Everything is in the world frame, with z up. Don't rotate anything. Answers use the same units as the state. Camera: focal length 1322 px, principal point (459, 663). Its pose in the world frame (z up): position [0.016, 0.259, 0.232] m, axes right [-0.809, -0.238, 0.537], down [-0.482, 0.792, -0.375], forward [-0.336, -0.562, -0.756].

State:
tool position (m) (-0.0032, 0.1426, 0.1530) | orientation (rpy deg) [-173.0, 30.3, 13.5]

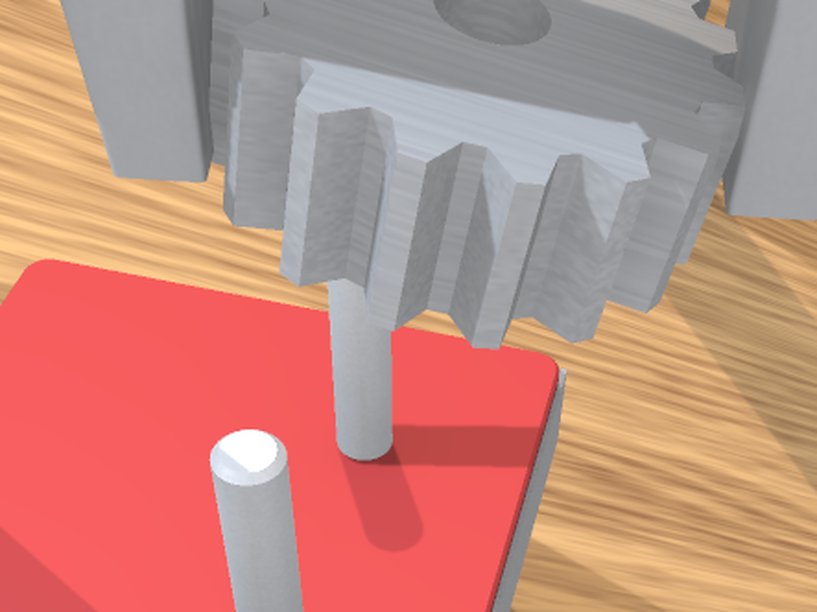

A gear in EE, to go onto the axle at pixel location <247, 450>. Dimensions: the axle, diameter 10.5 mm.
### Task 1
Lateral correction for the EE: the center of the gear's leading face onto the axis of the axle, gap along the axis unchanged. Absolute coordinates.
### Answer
(0.0209, 0.1404, 0.1382)
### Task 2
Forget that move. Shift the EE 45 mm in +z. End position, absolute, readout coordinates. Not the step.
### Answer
(-0.0032, 0.1426, 0.1980)
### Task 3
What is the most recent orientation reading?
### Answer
[-173.0, 30.3, 13.5]
